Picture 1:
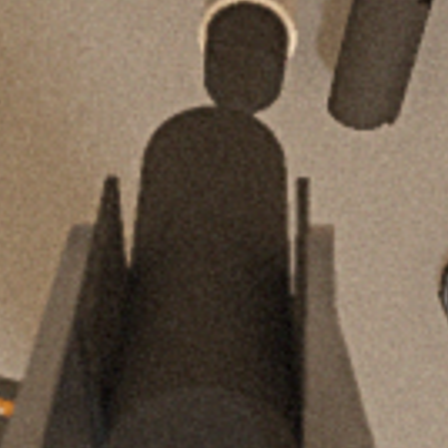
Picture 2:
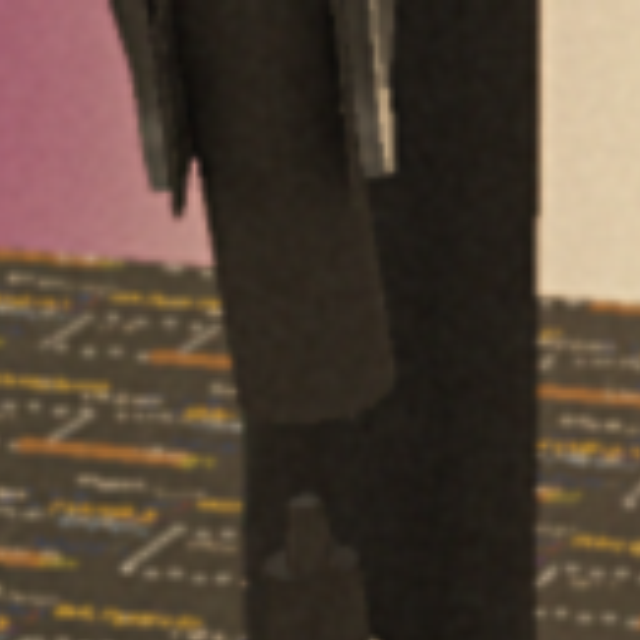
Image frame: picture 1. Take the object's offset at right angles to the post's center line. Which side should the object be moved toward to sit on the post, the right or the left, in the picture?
right
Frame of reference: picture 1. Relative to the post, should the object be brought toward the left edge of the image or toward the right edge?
It should be brought toward the right edge.
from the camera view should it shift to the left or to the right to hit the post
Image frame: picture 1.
to the right
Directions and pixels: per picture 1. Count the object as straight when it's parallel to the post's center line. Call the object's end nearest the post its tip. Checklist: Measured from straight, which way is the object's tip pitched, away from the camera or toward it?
The tip is pitched 5° away from the camera.
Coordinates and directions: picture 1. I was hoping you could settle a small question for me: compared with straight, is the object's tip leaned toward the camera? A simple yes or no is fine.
No
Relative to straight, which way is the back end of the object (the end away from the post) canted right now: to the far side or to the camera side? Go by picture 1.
Camera side
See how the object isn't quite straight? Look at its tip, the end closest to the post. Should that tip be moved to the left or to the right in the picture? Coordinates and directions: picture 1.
Right
